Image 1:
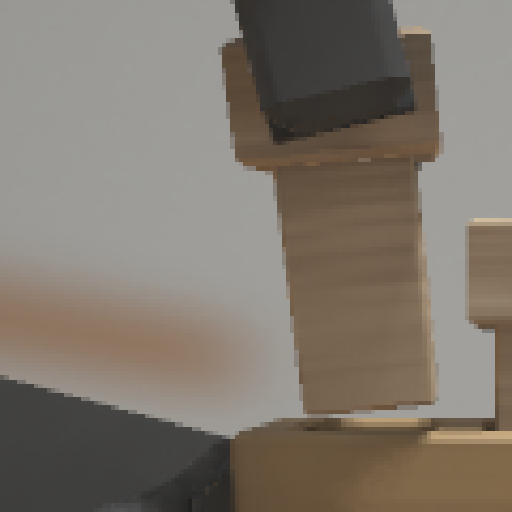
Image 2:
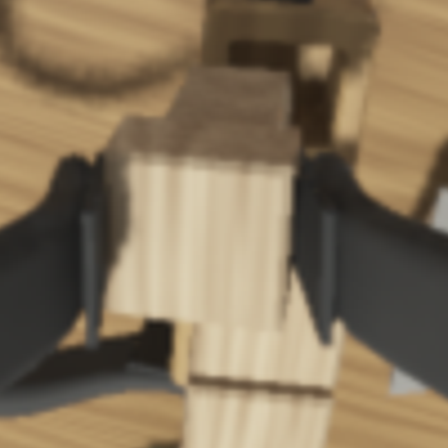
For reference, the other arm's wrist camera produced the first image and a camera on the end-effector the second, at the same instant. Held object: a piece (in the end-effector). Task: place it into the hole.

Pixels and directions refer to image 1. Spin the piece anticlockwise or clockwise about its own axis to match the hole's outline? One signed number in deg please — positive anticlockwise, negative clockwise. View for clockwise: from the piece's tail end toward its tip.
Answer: -4
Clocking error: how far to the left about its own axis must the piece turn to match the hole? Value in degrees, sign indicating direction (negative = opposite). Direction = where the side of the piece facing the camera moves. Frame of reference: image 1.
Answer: 4
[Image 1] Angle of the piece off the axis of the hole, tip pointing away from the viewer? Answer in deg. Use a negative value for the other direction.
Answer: 8
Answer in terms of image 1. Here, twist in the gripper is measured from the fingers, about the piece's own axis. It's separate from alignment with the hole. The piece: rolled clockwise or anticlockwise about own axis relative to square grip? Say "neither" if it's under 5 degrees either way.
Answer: neither
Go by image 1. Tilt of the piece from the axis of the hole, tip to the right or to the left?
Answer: right
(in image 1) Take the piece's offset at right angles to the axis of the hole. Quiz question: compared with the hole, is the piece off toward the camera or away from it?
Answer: Toward it
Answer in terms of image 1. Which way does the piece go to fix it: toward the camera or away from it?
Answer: Away from the camera, 7.2 mm.
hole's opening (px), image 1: x=369, y=424
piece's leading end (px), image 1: x=375, y=398
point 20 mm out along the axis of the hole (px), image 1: x=369, y=280
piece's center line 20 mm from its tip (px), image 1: x=358, y=246
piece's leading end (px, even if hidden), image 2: x=238, y=115
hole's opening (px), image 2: x=281, y=98
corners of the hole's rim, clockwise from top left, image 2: x=230, y=41, x=347, y=50, x=331, y=152, x=219, y=142
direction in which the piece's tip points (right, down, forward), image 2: [0.23, -0.35, 0.91]
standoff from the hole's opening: 4.0 mm
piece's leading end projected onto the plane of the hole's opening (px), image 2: x=238, y=103
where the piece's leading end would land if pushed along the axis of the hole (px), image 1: x=375, y=428
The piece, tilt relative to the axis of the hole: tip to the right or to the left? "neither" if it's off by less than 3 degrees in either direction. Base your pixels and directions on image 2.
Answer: right
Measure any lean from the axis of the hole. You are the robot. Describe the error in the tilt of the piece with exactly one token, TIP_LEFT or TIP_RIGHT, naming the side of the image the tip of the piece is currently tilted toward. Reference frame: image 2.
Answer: TIP_RIGHT
